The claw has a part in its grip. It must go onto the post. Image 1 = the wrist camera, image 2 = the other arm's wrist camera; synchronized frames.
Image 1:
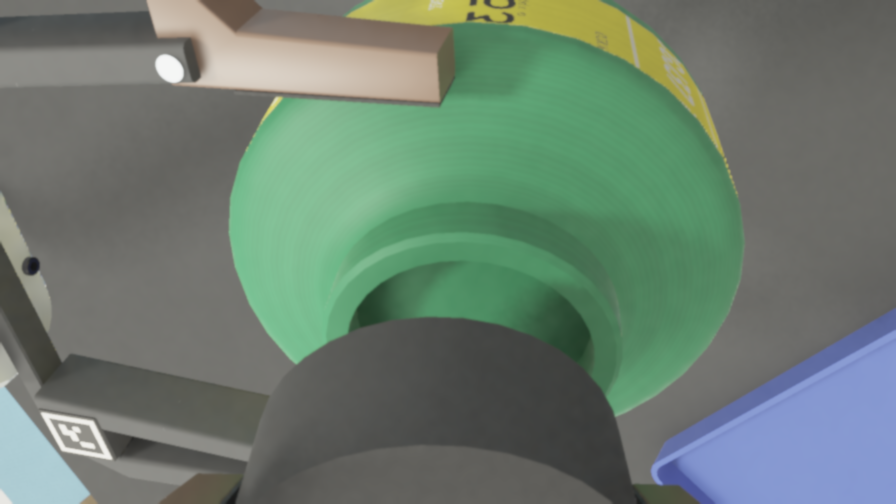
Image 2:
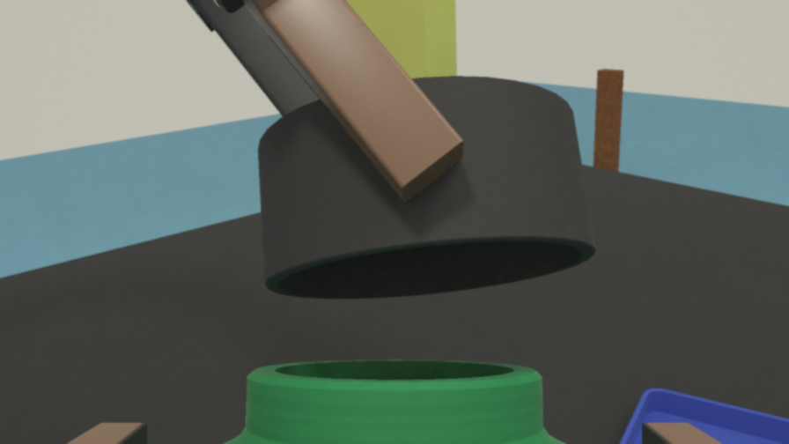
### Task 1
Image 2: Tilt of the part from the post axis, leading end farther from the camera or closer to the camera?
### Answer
closer
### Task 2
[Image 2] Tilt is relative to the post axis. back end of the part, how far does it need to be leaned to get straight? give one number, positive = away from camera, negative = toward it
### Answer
-5°
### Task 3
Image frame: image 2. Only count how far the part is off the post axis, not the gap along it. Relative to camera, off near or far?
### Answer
Near
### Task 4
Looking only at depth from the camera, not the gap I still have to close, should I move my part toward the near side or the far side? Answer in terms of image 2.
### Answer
Toward the far side.
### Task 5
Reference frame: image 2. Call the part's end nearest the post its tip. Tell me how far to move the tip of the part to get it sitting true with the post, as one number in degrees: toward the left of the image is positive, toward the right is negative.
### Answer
6°
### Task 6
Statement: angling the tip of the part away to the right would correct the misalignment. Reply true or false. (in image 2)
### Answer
false
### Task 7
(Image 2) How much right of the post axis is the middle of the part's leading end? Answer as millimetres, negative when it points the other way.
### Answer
+6.6
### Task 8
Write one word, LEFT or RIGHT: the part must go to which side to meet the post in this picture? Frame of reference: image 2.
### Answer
LEFT
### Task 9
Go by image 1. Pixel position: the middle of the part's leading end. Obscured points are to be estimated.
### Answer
[439, 459]
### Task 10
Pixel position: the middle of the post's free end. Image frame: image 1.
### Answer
[469, 357]
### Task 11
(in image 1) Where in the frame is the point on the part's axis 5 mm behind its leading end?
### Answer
[438, 482]
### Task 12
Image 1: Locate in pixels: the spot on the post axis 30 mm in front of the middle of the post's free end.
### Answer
[452, 501]
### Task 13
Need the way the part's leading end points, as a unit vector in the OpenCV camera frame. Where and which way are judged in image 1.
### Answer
[0.01, -0.54, 0.84]
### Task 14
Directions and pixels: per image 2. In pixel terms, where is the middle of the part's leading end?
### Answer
[429, 274]
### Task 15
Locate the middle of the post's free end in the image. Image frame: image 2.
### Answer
[394, 368]
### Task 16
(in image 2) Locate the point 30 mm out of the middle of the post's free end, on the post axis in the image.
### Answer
[394, 211]
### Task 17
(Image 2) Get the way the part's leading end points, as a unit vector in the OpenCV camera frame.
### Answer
[0.09, 0.97, -0.23]
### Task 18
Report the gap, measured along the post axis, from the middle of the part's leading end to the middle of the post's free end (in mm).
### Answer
17.5
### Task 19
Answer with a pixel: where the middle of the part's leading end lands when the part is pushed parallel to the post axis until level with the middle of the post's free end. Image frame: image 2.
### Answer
[430, 370]
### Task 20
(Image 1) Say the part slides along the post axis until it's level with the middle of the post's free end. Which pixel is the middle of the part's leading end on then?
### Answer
[449, 381]
